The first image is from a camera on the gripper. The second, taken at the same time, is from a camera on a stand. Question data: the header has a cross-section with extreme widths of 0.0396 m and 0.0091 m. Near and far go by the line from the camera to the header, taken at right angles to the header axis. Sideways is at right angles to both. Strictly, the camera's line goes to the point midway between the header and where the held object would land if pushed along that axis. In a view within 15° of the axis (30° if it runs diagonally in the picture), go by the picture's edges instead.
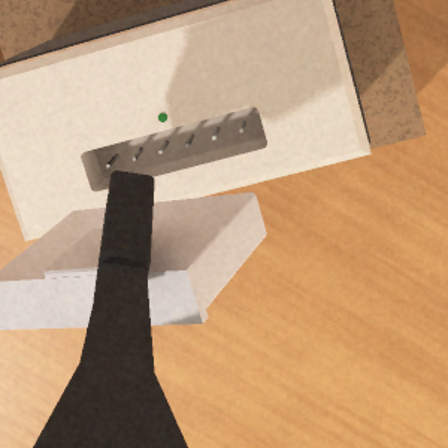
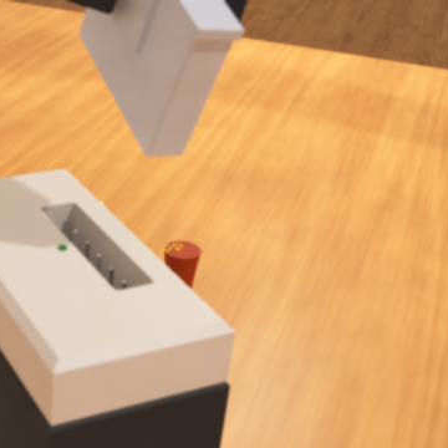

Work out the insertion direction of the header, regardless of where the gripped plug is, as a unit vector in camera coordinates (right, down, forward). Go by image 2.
[-0.04, 0.85, 0.52]
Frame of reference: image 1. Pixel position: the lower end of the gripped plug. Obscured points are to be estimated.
(165, 222)
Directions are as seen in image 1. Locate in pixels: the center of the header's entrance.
(172, 150)
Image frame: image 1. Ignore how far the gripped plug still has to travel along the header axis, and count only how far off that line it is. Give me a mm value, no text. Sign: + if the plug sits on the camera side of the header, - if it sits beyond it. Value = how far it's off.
-4
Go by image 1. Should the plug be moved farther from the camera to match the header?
No
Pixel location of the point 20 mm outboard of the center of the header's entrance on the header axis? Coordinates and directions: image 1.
(158, 173)
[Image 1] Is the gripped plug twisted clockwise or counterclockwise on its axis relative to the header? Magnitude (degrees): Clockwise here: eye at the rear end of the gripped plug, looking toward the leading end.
clockwise, 2°
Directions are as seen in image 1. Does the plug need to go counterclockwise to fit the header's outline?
Yes
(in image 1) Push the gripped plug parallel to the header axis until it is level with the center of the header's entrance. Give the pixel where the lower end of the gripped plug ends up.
(187, 177)
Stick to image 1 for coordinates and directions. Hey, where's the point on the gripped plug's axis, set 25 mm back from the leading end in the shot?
(96, 289)
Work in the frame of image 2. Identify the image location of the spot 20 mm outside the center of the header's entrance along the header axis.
(98, 157)
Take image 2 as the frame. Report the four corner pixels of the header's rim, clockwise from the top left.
(39, 207), (75, 201), (155, 283), (115, 291)
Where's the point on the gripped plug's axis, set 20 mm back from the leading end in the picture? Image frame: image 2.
(159, 7)
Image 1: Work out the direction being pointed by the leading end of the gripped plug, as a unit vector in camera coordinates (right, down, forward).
[0.42, -0.39, 0.82]
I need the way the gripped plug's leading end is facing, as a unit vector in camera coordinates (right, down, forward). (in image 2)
[-0.25, 0.64, 0.73]
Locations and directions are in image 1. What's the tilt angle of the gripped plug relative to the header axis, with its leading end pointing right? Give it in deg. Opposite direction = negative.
11
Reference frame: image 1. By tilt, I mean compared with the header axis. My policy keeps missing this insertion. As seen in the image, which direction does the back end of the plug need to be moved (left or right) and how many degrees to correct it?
Right, 11 degrees
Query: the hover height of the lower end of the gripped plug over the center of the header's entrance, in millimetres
33 mm
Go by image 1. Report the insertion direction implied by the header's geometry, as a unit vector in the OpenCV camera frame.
[0.13, -0.25, 0.96]
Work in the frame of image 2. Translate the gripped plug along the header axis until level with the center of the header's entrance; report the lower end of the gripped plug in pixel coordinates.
(117, 235)
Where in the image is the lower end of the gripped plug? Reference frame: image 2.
(128, 92)
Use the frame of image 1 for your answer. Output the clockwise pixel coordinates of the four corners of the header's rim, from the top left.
(79, 153), (257, 105), (268, 147), (92, 192)
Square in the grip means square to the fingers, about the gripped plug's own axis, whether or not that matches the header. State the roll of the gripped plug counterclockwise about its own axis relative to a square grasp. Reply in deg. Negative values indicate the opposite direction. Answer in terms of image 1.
29
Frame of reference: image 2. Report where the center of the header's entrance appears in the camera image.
(93, 242)
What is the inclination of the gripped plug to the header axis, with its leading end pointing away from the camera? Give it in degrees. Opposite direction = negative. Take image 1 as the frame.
-18
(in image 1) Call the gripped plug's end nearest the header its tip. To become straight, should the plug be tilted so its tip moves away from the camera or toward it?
It should be tilted so its tip moves away from the camera.
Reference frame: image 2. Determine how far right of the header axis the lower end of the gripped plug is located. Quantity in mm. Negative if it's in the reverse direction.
5
